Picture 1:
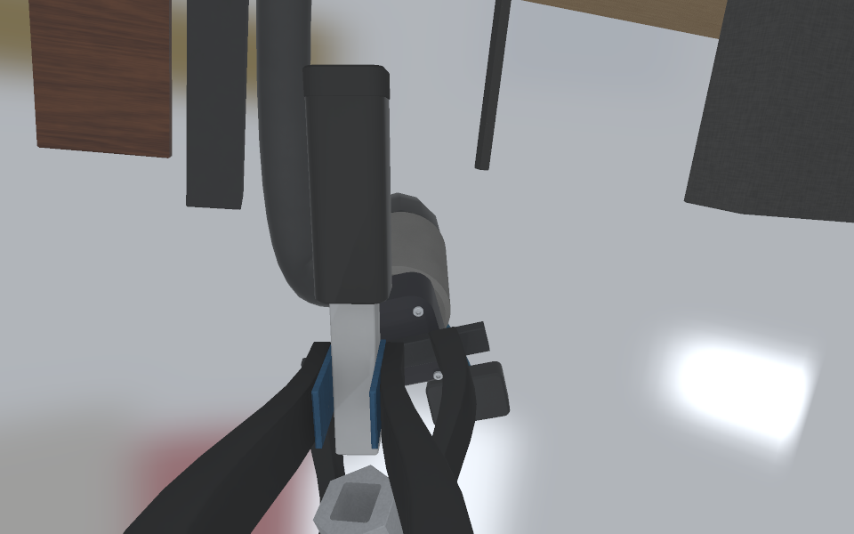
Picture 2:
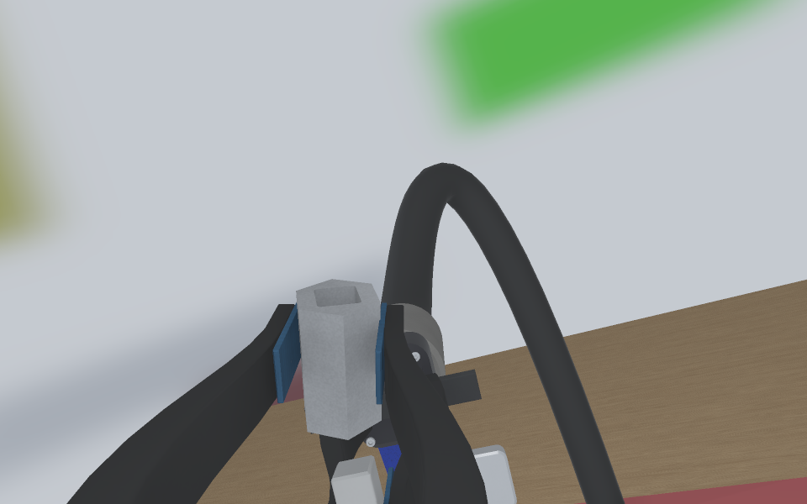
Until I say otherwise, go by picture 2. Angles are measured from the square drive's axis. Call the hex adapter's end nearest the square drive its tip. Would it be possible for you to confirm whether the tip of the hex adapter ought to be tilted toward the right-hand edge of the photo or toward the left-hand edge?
It ought to be tilted toward the right-hand edge.
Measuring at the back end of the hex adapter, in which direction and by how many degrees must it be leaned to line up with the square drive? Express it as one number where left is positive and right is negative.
+9°
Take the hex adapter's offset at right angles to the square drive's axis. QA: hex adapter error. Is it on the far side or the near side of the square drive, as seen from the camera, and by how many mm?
Far side, 6 mm
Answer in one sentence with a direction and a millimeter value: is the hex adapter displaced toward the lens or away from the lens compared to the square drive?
It is displaced 6 mm away from the lens.
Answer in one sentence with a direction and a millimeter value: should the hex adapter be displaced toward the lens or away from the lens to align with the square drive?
It should be displaced 6 mm toward the lens.
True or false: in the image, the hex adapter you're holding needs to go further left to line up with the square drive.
True
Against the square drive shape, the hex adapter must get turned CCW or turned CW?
CW
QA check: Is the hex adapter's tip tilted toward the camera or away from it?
The tip is tilted 20° away from the camera.
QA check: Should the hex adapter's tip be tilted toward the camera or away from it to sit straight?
The tip should be tilted 20° toward the camera.
